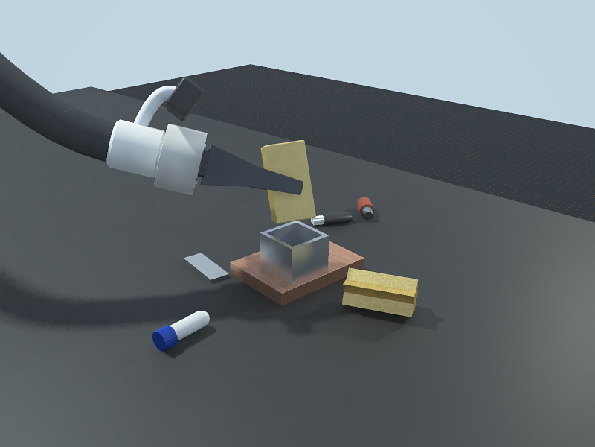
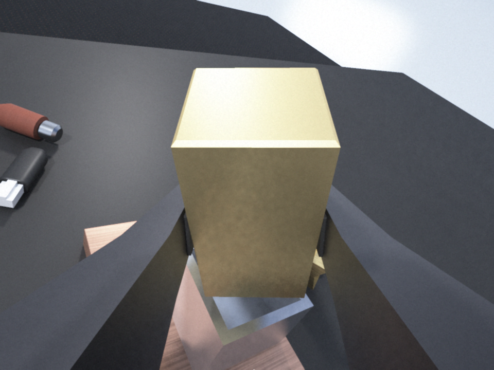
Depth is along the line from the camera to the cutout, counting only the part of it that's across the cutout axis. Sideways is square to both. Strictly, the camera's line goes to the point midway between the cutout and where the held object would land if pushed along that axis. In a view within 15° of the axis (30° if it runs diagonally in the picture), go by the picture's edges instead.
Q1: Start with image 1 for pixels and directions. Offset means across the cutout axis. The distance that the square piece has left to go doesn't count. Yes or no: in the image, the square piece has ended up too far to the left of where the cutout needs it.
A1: Yes

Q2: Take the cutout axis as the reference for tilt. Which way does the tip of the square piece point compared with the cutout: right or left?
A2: Right

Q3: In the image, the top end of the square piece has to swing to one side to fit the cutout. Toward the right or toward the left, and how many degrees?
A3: Toward the right, 10°

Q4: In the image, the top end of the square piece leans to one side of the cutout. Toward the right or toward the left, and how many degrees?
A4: Toward the left, 10°

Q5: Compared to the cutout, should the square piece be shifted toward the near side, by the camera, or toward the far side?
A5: Toward the near side, 1 mm.

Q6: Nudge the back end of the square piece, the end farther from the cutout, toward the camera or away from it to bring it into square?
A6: Toward the camera

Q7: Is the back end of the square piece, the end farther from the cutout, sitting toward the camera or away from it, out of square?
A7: Away from it

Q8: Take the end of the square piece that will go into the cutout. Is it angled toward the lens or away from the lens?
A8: Toward the lens
